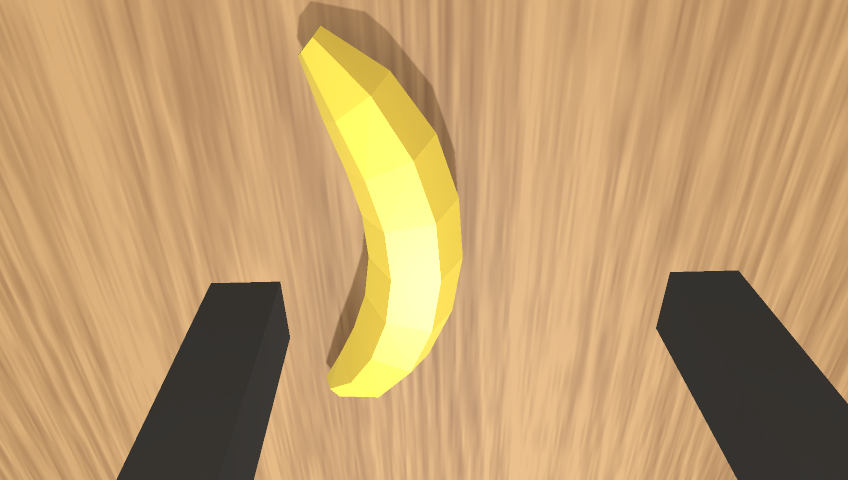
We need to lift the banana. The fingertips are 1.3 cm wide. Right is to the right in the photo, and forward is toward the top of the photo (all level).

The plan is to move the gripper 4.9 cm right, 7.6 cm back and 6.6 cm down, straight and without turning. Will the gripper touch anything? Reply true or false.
false

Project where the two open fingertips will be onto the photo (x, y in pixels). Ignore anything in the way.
[487, 358] and [685, 353]
